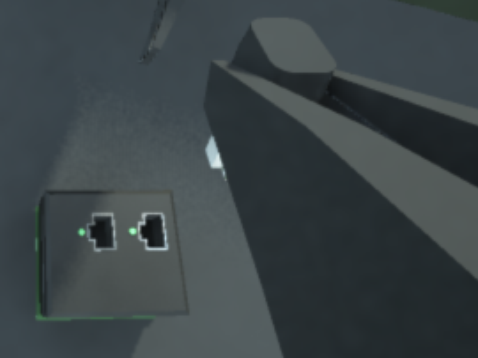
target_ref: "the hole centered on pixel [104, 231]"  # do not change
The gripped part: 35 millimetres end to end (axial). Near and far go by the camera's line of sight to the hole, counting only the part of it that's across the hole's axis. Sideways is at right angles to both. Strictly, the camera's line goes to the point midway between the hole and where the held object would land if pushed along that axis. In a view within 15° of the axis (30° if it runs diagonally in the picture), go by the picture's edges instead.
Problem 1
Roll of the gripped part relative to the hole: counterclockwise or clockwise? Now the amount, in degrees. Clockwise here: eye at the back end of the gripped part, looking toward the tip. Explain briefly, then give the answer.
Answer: Across its tip, its midline runs from (213, 159) to (251, 159)
Matched to the hole, that would run from (213, 159) to (250, 158)
So it's rolled about 1° clockwise
So: Clockwise, 1°
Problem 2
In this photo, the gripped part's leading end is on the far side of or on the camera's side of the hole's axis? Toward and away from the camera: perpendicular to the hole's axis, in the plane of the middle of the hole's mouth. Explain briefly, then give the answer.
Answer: Tip at (232, 159), hole at (104, 231)
Gap along the axis ≈ 76.3 mm
Pushed straight in, it lands at (145, 210)
Its miss has a component of 46.1 px away from the camera
Scale that way ≈ 2.52 px/mm
Offset = 46.1 / 2.52 = 18.3 mm
So: Far side
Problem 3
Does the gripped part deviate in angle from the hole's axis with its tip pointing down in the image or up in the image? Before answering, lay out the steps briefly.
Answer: Tip at (232, 159)
30 mm back along its center line: (281, 62)
If it were straight, that would be at (309, 113)
The difference has a component of 59.2 px up in the image
At about 5.98 px/mm, that's 59.2 / 5.98 = 9.9 mm
Its back end leans asin(9.9 / 30) = 19° that way, so its tip points down in the image
So: Down
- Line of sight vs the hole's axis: 12°
